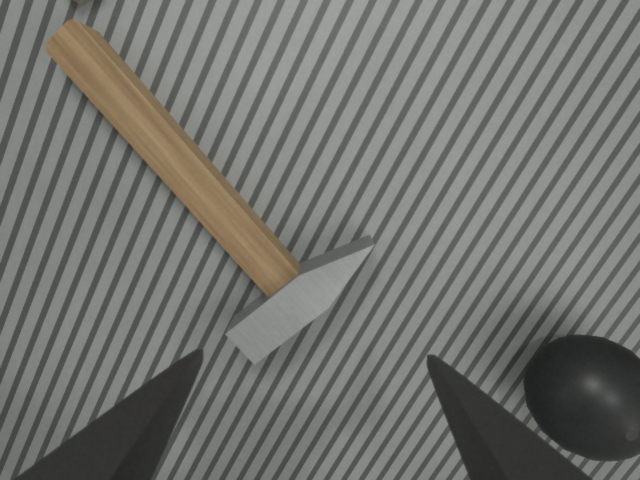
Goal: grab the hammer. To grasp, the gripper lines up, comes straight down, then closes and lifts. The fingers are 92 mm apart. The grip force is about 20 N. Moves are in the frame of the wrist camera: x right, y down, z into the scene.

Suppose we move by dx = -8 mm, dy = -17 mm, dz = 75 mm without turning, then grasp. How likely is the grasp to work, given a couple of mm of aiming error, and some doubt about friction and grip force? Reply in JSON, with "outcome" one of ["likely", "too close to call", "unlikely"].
{"outcome": "too close to call"}
